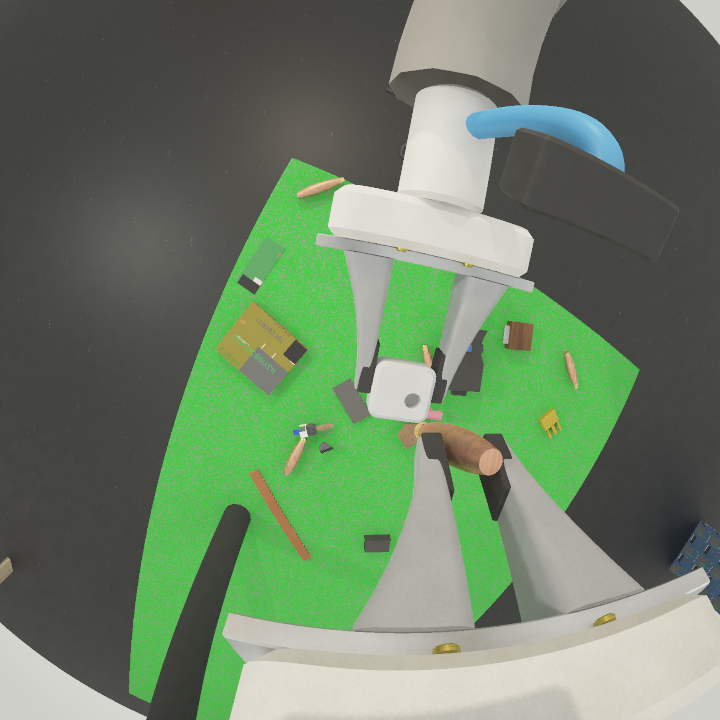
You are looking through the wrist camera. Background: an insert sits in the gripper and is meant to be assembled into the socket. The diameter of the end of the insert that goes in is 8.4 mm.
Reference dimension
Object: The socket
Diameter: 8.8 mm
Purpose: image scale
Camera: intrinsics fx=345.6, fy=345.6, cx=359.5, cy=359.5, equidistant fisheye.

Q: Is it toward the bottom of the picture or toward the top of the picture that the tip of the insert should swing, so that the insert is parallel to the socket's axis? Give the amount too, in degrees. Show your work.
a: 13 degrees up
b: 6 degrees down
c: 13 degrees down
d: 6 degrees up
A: Tip at (421, 430)
50 mm back along its center line: (470, 453)
If it were straight, that would be at (453, 485)
The difference has a component of 29.1 px toward the top of the picture
At about 2.57 px/mm, that's 29.1 / 2.57 = 11.3 mm
Its back end leans asin(11.3 / 50) = 13° that way, so its tip points toward the bottom of the picture
Answer: a
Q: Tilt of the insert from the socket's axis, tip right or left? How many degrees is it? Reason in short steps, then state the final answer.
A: Tip at (421, 430)
50 mm back along its center line: (470, 453)
If it were straight, that would be at (453, 485)
The difference has a component of 15.6 px right
At about 2.77 px/mm, that's 15.6 / 2.77 = 5.6 mm
Its back end leans asin(5.6 / 50) = 6° that way, so its tip points left
Answer: 6 degrees left
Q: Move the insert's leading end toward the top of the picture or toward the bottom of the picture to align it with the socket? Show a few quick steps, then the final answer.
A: Tip at (421, 430), socket at (412, 401)
Gap along the axis ≈ 27.5 mm
Pushed straight in, it lands at (410, 410)
Its miss has a component of 9.5 px toward the bottom of the picture
Scale that way ≈ 1.74 px/mm
Offset = 9.5 / 1.74 = 5.5 mm
Answer: Up
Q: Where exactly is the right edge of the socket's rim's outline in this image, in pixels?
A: (420, 401)
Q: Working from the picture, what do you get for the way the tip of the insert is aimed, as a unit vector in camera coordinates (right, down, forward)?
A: [-0.16, 0.04, 0.99]
